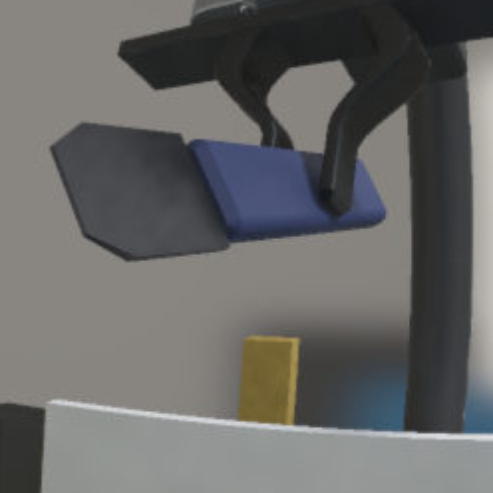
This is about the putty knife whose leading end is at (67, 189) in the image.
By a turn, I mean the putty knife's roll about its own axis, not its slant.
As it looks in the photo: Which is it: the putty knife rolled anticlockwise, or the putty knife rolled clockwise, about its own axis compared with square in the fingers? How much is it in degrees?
25° anticlockwise
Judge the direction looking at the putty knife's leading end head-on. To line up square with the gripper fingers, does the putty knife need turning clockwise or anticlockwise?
Clockwise
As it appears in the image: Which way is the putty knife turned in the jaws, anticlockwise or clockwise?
Anticlockwise
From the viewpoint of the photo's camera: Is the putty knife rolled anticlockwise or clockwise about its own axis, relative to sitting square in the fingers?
Anticlockwise
